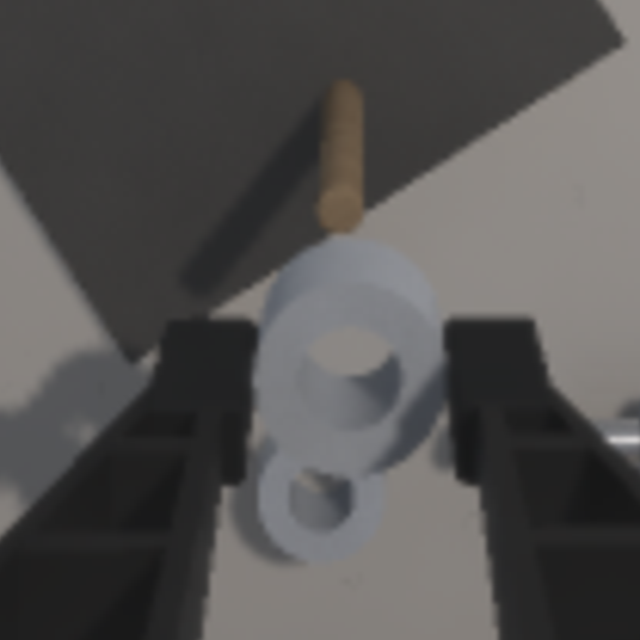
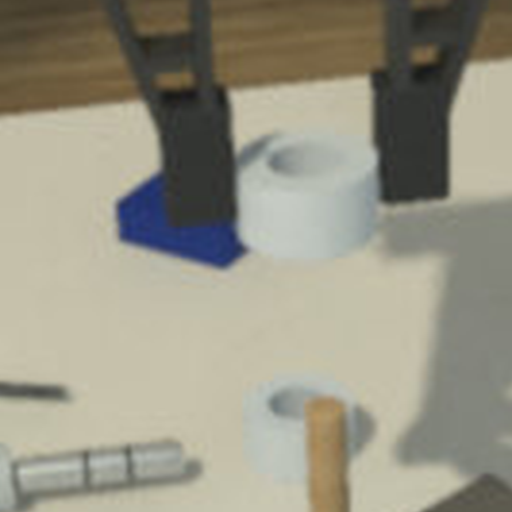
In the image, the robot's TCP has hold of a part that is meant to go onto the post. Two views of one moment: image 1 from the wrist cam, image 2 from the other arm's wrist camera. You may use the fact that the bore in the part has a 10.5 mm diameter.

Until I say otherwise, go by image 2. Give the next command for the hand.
It's lined up and straight, so slide it straight on.
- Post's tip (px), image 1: (340, 212)
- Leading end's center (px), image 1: (350, 328)
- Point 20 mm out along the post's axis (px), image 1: (339, 282)
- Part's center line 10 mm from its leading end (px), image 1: (350, 376)
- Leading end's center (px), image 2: (308, 228)
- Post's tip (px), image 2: (325, 405)
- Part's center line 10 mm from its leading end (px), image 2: (305, 163)
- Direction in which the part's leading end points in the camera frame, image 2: [0.06, 0.87, 0.48]
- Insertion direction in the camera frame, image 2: [0.06, 0.87, 0.49]
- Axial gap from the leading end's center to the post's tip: 29.0 mm
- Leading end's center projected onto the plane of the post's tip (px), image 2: (315, 403)
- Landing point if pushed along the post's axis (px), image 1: (350, 219)
